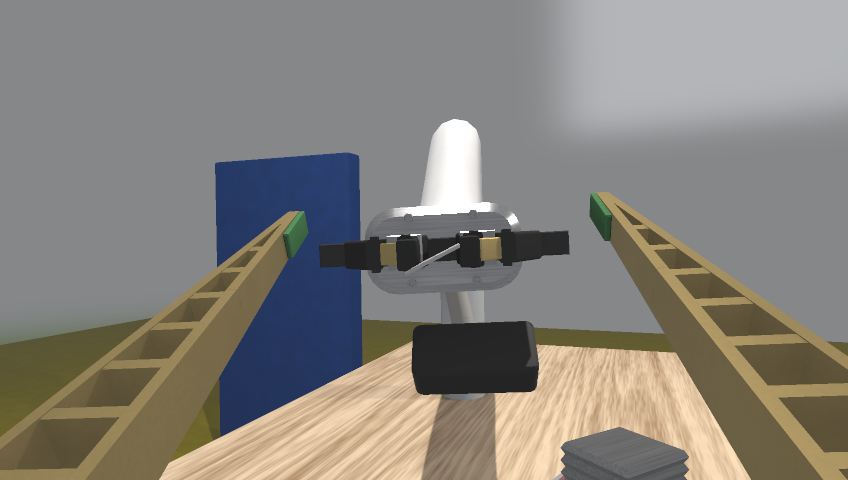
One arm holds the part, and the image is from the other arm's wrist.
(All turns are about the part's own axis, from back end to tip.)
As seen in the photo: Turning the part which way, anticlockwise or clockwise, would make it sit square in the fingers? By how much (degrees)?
clockwise, 24°
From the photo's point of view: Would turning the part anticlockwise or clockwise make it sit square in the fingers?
clockwise
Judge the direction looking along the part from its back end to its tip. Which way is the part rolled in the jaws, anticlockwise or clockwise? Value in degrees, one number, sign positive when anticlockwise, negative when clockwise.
-24
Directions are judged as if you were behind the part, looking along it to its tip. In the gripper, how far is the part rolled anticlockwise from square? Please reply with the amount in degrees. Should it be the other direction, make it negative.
-24
